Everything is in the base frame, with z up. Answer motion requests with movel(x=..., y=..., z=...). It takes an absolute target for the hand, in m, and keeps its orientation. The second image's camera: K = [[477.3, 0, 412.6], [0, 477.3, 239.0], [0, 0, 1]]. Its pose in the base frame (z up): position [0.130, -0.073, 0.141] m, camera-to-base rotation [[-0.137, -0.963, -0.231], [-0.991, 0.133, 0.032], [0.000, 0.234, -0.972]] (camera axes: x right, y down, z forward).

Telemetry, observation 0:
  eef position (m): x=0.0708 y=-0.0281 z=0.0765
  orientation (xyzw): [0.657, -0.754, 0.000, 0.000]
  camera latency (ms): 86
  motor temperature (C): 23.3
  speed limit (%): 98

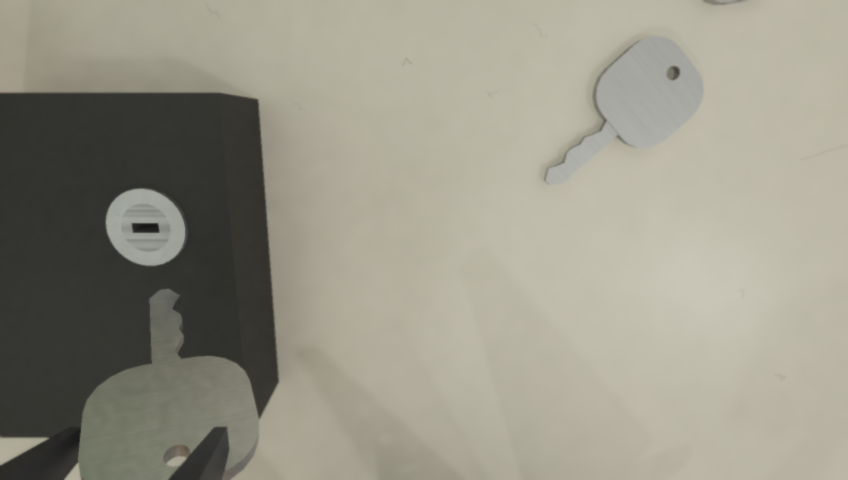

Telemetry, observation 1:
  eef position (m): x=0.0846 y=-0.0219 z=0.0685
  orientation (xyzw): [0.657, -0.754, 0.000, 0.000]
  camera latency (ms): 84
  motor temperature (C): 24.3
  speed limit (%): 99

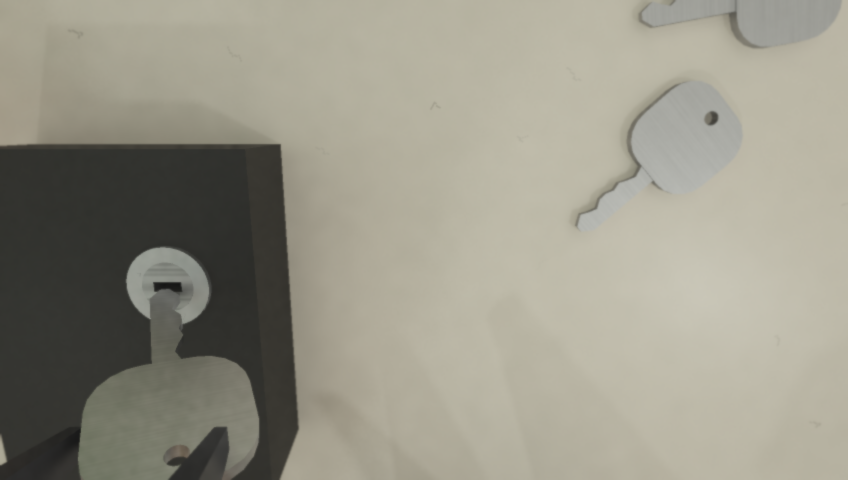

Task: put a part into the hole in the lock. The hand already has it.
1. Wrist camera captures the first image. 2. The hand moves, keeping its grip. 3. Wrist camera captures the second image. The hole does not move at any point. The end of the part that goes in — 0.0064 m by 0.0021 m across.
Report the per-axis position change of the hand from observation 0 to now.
x=0.0138 y=0.0062 z=-0.0080
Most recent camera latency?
84 ms
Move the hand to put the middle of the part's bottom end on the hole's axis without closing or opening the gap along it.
movel(x=0.0857, y=-0.0225, z=0.0685)
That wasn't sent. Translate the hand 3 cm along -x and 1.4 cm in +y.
movel(x=0.0546, y=-0.0079, z=0.0685)
